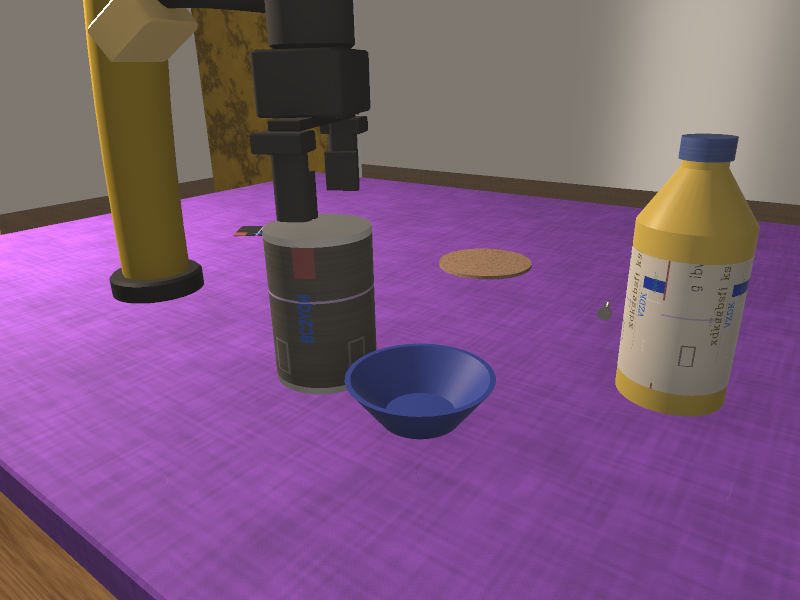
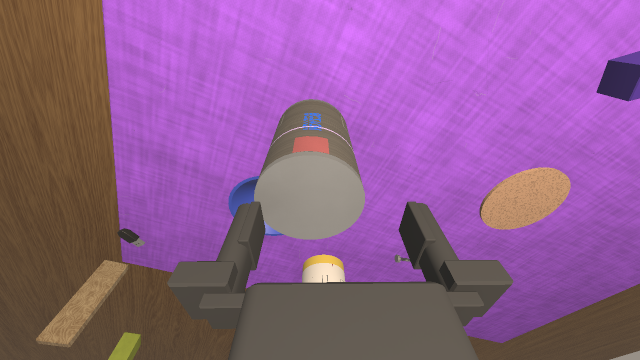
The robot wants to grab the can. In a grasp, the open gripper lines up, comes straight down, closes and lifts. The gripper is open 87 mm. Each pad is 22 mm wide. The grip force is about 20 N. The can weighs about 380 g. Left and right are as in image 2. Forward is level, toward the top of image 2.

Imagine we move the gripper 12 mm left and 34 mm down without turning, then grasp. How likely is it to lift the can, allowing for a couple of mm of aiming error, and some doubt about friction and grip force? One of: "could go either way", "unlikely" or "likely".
likely

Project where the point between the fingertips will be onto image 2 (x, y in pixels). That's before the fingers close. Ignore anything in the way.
[313, 184]

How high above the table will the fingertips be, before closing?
89 mm
